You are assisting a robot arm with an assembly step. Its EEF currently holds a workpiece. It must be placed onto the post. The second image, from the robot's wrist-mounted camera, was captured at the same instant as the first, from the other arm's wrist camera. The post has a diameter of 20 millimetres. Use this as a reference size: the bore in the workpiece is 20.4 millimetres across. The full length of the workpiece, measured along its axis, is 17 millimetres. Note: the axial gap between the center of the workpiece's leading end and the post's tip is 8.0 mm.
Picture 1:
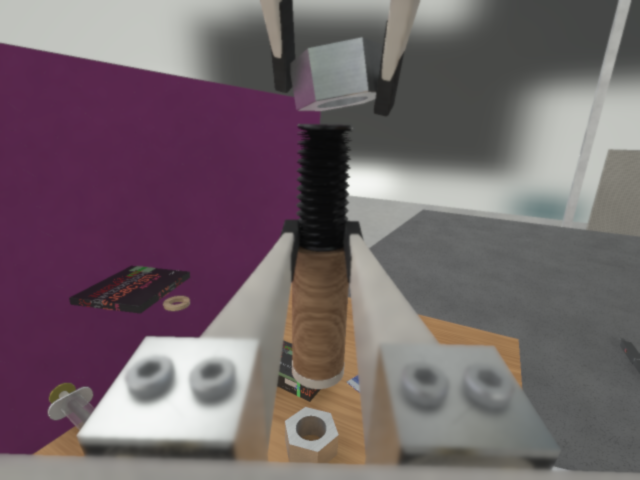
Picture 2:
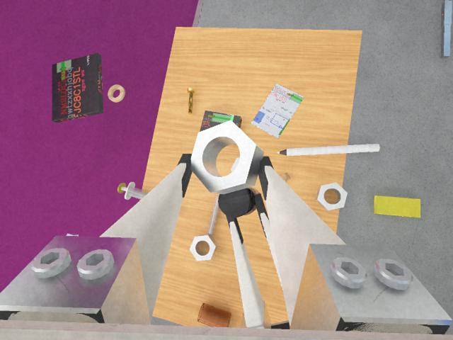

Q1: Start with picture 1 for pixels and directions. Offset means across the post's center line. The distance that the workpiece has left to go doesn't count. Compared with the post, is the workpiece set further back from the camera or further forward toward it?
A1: Further back

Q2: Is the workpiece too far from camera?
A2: Yes

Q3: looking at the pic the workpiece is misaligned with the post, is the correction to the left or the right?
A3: to the left

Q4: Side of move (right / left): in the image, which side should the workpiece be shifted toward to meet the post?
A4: Left

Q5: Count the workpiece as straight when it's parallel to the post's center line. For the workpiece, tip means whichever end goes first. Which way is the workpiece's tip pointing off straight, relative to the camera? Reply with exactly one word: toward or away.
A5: toward

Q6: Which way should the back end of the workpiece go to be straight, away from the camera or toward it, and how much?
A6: Toward the camera, 5.0 degrees.

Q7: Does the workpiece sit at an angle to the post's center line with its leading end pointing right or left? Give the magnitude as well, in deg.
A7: Right, 10.6 degrees

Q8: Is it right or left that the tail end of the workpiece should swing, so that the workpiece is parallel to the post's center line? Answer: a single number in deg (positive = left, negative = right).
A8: -10.6
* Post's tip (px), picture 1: (324, 124)
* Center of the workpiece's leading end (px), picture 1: (342, 102)
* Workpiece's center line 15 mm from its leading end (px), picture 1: (336, 61)
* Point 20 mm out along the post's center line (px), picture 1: (326, 59)
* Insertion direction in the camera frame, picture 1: [-0.02, 0.94, 0.35]
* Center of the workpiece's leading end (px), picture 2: (232, 162)
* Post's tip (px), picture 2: (234, 200)
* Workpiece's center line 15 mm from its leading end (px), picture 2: (222, 157)
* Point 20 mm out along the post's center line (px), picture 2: (227, 201)
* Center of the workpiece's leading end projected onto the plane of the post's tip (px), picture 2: (234, 164)
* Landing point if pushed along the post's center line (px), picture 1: (341, 124)
